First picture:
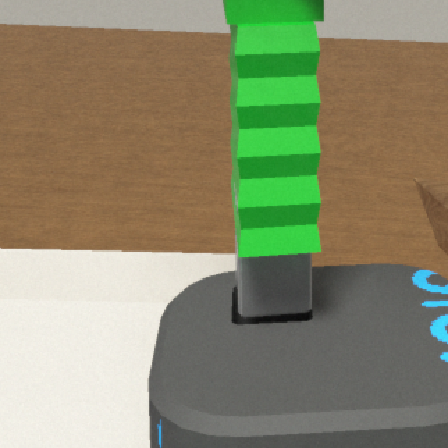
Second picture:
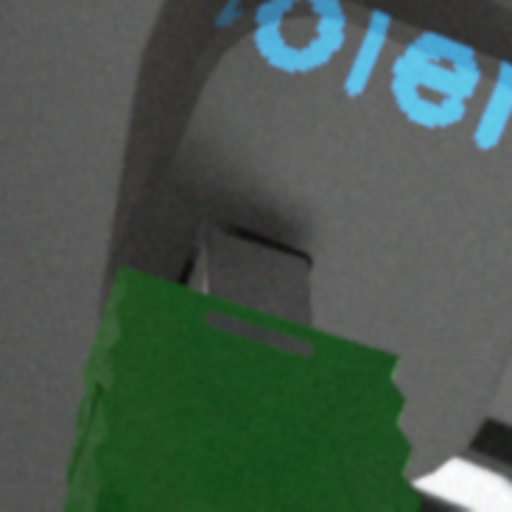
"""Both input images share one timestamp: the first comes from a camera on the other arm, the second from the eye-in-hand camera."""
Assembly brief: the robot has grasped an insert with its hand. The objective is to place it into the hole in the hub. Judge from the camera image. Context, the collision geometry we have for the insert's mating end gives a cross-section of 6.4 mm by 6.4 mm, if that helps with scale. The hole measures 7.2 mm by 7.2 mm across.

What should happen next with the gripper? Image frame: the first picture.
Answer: Twist the insert 3.7° clockwise, as seen from its tail end. Then slide it straight in.

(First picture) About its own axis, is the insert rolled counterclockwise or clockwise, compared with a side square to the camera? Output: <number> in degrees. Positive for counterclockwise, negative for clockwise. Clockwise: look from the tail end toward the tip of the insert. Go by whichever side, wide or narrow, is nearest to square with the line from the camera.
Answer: 4.5
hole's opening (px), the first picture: (271, 302)
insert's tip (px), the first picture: (273, 297)
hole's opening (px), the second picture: (238, 288)
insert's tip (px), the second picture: (242, 291)
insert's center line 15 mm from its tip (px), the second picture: (240, 443)
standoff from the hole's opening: 0.5 mm
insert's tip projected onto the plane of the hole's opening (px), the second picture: (242, 287)
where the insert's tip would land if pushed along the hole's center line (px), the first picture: (273, 303)

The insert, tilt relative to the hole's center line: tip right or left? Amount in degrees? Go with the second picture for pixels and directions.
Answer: 0.0°

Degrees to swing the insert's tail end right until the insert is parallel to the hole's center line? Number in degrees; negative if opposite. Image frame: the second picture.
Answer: 0.0
